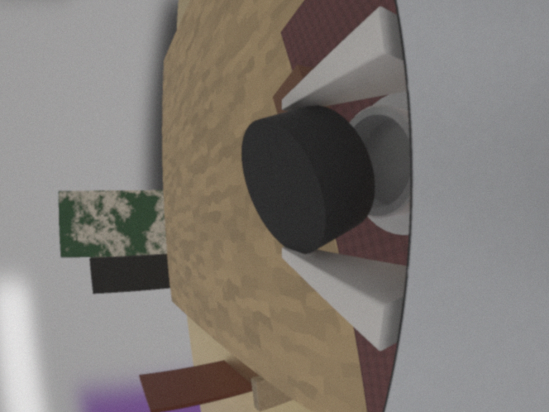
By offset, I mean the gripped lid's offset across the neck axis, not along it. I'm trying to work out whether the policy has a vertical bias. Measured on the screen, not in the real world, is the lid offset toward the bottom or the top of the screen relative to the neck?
Bottom
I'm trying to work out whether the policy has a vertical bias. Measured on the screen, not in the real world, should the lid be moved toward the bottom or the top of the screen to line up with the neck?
Top
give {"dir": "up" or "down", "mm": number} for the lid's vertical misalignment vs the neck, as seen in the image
{"dir": "down", "mm": 4}
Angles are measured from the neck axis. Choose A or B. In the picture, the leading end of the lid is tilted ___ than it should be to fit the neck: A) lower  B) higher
B
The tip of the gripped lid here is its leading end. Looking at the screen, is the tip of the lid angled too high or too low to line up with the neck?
Too high
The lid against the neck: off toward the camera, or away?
away
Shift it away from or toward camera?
Toward
